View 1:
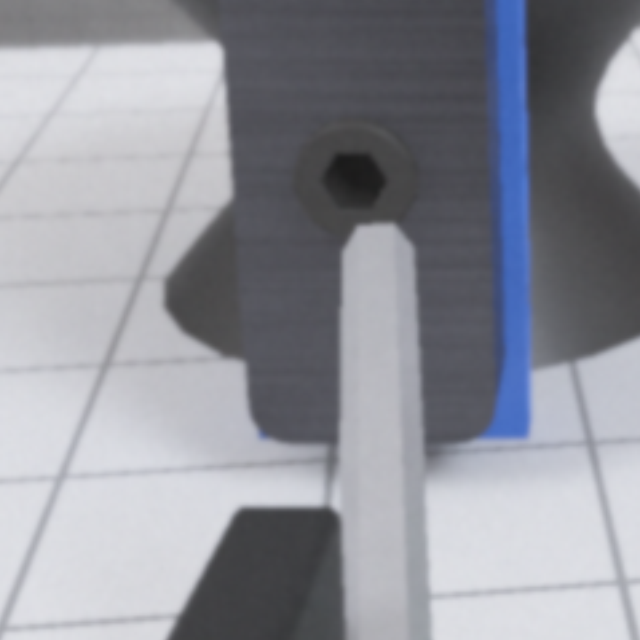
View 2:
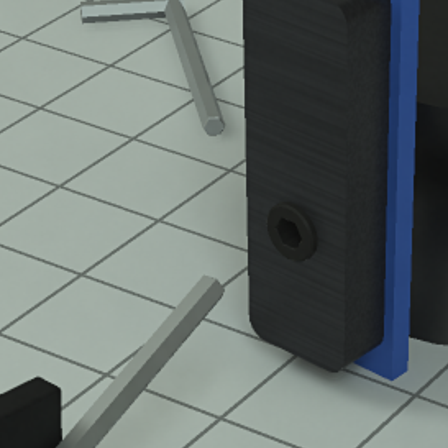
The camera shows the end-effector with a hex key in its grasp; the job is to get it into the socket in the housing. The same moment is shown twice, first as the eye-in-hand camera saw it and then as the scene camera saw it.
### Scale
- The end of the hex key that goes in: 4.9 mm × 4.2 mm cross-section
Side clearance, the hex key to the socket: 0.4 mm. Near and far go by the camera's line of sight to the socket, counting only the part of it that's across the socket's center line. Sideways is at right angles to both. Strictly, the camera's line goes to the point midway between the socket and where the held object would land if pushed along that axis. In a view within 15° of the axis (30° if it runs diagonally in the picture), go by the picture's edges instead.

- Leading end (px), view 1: (378, 247)
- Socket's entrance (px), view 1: (354, 182)
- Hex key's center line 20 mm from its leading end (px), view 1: (381, 439)
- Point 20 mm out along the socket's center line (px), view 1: (309, 269)
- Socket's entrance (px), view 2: (288, 233)
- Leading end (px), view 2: (213, 285)
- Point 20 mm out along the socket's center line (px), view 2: (207, 279)
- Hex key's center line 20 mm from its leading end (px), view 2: (144, 367)
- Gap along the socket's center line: 24.9 mm
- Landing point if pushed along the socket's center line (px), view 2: (315, 227)
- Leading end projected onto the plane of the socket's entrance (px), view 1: (423, 141)
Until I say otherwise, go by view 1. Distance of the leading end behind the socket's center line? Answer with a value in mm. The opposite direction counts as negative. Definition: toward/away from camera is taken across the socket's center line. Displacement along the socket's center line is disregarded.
-5.9
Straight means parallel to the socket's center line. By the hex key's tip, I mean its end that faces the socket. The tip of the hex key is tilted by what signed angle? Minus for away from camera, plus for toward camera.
+9°
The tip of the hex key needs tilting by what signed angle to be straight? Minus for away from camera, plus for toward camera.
-9°
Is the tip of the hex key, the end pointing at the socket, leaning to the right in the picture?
No
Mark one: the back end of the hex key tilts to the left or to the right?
right
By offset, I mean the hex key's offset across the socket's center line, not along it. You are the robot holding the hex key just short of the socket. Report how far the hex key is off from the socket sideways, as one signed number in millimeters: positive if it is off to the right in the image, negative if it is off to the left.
+3.8 mm
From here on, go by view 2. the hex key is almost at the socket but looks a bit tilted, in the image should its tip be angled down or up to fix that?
its tip should be angled down.
